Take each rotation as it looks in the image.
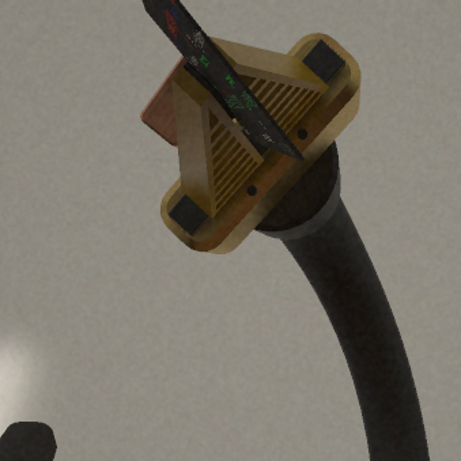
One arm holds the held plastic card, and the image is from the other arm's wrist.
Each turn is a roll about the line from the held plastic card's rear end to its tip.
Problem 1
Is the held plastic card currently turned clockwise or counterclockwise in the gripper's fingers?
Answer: Clockwise
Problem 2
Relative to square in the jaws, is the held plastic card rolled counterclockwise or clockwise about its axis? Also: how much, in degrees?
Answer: Clockwise, 6°
